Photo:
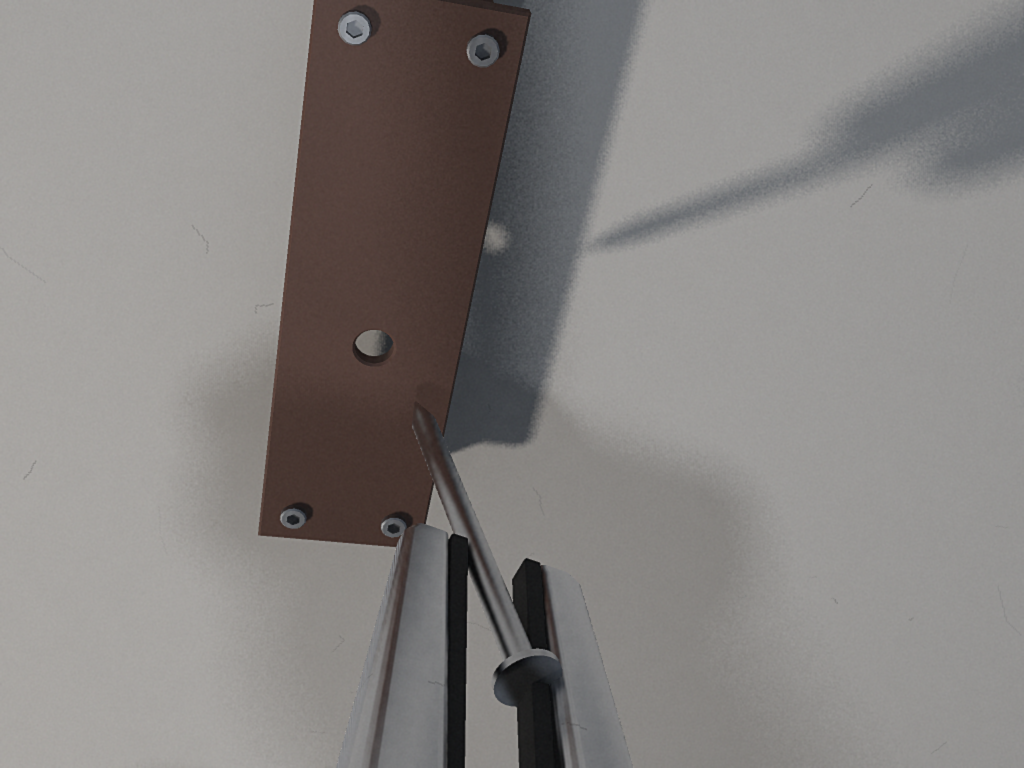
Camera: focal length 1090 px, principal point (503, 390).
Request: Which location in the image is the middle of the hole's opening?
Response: (374, 347)

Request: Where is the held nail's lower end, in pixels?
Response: (415, 402)

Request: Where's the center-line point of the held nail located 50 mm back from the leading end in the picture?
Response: (512, 641)

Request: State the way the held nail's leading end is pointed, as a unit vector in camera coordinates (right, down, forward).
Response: [-0.29, -0.54, 0.79]

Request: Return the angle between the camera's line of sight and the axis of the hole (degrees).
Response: 31 deg

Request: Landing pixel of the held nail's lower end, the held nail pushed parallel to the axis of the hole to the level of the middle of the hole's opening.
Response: (414, 381)

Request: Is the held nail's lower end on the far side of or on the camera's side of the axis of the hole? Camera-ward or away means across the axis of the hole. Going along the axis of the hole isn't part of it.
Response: far side

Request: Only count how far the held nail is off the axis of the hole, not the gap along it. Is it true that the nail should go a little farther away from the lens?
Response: No

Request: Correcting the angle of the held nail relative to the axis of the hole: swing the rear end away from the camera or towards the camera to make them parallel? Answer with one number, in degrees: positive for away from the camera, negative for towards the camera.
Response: -1

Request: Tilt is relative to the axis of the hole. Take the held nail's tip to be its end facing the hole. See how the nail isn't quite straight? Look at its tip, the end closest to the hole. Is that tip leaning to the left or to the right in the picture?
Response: Left

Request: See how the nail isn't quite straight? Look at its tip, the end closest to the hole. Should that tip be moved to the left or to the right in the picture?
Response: Right

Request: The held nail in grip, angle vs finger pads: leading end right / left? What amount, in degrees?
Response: left, 15 deg

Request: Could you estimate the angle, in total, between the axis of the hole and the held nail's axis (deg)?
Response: 11 deg
